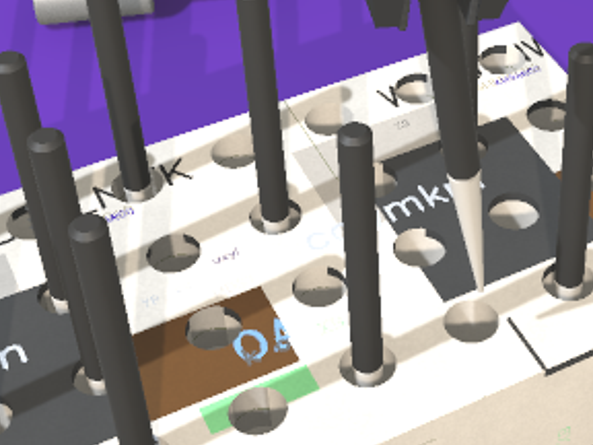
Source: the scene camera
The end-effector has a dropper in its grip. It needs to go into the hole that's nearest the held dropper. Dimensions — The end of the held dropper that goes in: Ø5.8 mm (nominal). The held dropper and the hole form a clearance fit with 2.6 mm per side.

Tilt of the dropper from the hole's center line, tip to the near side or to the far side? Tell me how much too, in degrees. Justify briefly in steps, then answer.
Tip at (481, 289)
50 mm back along its center line: (455, 117)
If it were straight, that would be at (484, 89)
The difference has a component of 26.2 px to the near side
At about 3.99 px/mm, that's 26.2 / 3.99 = 6.6 mm
Its top leans asin(6.6 / 50) = 8° that way, so its tip points to the far side
So: far side, 8°
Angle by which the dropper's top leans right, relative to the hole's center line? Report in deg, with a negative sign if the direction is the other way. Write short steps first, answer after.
Tip at (481, 289)
50 mm back along its center line: (455, 117)
If it were straight, that would be at (484, 89)
The difference has a component of 28.0 px left
At about 6.04 px/mm, that's 28.0 / 6.04 = 4.6 mm
Its top leans asin(4.6 / 50) = 5° that way, so its tip points right
So: -5
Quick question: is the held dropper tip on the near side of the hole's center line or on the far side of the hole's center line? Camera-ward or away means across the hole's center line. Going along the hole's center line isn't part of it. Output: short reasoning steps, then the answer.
Tip at (481, 289), hole at (471, 321)
Gap along the axis ≈ 16.1 mm
Pushed straight in, it lands at (480, 345)
Its miss has a component of 23.8 px to the near side
Scale that way ≈ 3.94 px/mm
Offset = 23.8 / 3.94 = 6.0 mm
So: near side
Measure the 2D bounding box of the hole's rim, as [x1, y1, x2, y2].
[443, 300, 499, 343]
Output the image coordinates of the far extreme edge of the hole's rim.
(471, 300)
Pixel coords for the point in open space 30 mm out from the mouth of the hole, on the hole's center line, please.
(472, 215)
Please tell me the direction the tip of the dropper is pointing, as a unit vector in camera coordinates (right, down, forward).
[0.07, 0.67, 0.74]
